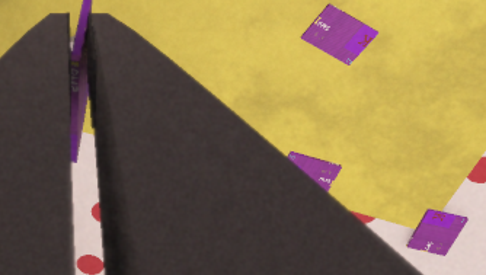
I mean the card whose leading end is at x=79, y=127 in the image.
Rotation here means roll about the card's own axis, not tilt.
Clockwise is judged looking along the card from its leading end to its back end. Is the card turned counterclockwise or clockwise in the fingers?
counterclockwise

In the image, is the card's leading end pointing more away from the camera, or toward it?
away

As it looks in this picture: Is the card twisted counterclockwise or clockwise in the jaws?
clockwise

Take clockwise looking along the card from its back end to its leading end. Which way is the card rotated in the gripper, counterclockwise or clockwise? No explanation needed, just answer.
clockwise

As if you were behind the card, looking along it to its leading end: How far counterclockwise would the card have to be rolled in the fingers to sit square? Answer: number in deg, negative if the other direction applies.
9
